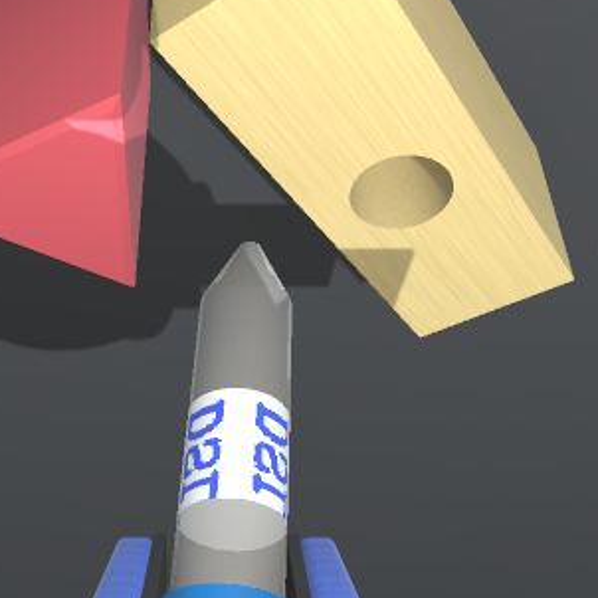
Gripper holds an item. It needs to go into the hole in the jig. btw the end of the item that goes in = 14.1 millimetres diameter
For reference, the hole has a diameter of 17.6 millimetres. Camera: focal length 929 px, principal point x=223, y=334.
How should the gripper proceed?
Swing the item's tail end 3.1° to the right and 3.6° away from the viewer, pivoting on its tip. Shift the item 26 mm to the right and 4 mm away from the viewer. Then slide it straight in.

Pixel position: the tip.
x=250, y=249

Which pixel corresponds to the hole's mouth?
x=401, y=193

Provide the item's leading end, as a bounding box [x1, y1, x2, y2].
[239, 241, 261, 256]

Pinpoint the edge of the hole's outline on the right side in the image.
x=453, y=188

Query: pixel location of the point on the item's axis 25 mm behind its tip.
x=242, y=371

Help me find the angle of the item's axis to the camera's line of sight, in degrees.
45.2

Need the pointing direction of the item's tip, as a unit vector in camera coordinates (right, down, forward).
[0.07, -0.77, 0.64]

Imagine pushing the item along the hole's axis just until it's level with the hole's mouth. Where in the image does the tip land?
x=249, y=193

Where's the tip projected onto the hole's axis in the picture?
x=409, y=249

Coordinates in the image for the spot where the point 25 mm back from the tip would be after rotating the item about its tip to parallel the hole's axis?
x=252, y=377
